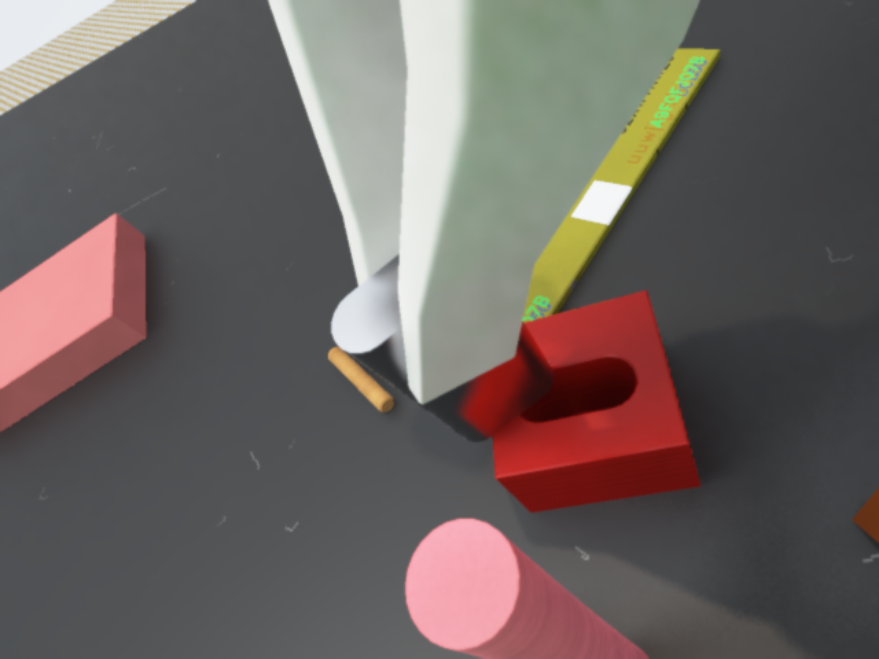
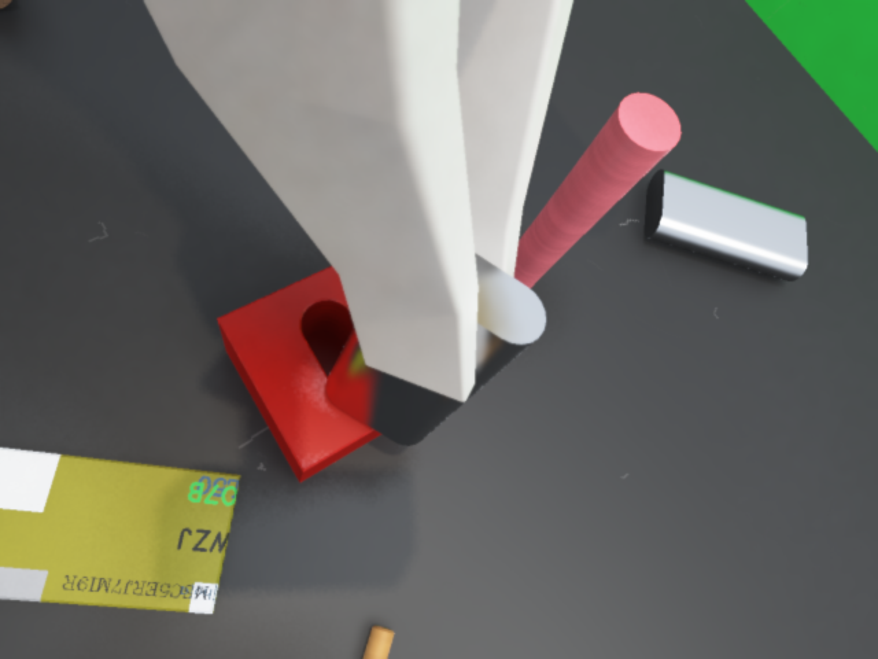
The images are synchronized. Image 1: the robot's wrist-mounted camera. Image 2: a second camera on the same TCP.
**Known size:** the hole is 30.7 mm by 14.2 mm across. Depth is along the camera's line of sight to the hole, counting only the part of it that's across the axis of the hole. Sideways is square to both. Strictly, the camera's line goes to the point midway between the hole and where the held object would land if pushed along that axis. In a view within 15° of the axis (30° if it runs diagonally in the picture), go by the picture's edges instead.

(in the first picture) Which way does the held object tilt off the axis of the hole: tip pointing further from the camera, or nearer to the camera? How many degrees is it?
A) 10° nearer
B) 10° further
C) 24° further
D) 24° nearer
B
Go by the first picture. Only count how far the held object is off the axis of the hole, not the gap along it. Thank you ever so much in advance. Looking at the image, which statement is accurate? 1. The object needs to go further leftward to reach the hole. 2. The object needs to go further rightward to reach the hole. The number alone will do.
2
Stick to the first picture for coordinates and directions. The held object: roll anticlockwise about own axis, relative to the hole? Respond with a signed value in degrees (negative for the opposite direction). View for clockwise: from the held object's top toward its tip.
28
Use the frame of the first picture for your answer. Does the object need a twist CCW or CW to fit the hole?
It needs a 28° twist CW.
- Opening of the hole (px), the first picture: [572, 388]
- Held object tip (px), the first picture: [503, 397]
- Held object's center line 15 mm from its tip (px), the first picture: [485, 378]
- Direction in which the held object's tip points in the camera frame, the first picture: [0.37, 0.39, 0.84]
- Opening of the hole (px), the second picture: [343, 350]
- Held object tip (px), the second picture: [378, 404]
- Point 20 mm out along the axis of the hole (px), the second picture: [352, 325]
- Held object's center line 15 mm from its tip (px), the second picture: [394, 383]
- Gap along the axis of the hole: 3 mm
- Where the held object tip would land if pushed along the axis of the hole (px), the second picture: [376, 407]
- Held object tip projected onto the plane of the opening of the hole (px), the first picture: [507, 402]
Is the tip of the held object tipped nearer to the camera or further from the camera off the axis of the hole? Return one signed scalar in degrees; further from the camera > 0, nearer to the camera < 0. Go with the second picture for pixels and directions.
-9
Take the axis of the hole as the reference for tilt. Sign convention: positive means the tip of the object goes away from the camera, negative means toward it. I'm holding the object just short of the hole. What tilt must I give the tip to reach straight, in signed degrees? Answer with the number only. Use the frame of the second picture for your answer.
9
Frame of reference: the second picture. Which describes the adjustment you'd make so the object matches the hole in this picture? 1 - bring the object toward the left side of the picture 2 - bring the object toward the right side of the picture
1
